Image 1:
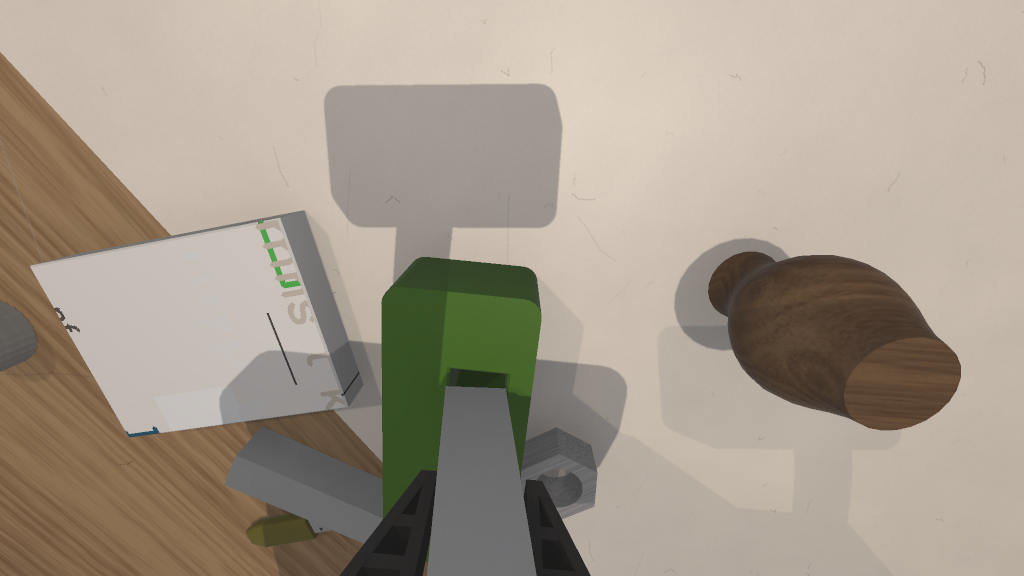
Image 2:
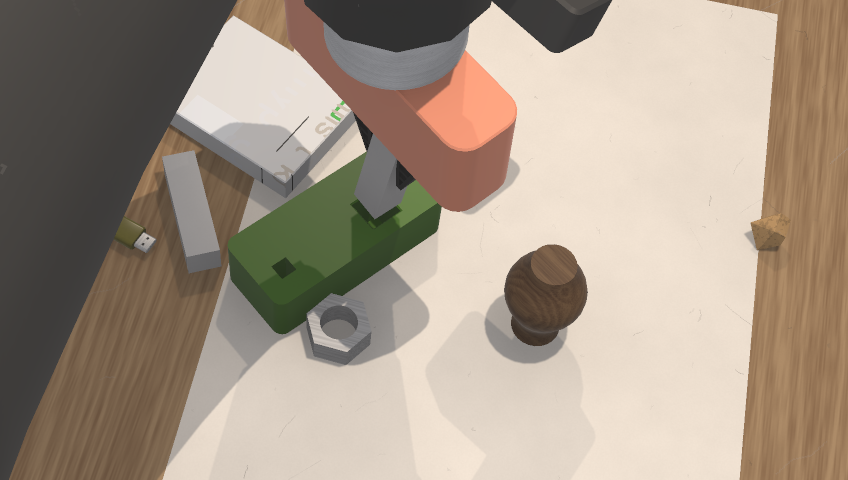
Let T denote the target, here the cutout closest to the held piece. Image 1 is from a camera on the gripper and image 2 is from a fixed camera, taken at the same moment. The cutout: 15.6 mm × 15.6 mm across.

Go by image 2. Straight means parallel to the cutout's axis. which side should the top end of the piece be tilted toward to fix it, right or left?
left
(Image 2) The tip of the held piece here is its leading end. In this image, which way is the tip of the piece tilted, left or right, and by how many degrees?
Left, 6.9 degrees
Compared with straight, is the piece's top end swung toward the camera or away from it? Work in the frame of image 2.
The top end is swung toward the camera.
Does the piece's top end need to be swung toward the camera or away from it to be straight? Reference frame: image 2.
The top end needs to be swung away from the camera.
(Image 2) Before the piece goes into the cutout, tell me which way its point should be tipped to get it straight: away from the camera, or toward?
Toward
